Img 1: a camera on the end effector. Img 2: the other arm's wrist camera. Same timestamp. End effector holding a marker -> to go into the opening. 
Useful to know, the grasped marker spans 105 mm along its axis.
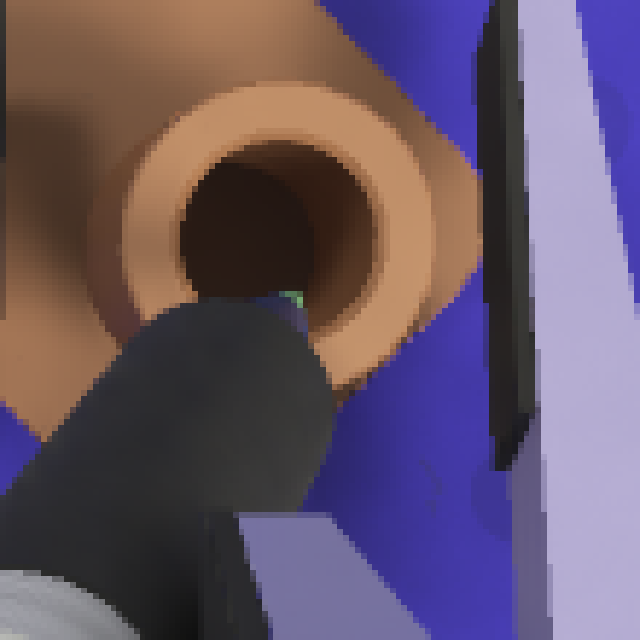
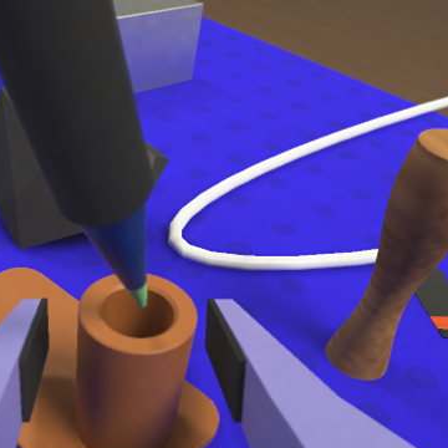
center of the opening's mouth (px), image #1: (279, 239)
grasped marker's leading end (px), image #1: (292, 299)
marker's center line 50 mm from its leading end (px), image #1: (179, 472)
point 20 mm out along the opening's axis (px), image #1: (317, 230)
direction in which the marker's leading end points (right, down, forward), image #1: [0.25, -0.29, 0.92]
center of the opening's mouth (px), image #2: (138, 309)
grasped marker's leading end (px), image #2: (142, 304)
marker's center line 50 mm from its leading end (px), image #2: (77, 106)
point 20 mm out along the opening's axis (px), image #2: (147, 234)
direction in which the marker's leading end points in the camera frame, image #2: [0.22, 0.55, 0.81]
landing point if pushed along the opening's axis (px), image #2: (139, 325)
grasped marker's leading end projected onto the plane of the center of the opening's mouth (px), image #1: (281, 300)

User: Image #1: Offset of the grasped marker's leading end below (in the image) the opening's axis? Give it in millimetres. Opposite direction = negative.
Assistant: 5.0

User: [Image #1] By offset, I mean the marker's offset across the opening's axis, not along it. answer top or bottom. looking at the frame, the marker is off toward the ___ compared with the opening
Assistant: bottom

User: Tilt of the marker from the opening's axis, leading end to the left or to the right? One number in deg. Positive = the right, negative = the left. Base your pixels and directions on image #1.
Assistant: 16.4

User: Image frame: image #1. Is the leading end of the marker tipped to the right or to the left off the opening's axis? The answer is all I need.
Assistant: right

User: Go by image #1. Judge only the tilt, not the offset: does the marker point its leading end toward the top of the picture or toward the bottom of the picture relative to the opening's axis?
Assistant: up
